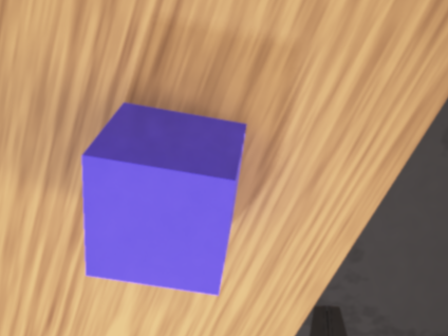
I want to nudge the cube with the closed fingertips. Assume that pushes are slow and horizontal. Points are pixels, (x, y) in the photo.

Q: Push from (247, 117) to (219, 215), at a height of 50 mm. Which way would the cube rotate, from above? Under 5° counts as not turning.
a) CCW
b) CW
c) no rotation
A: b
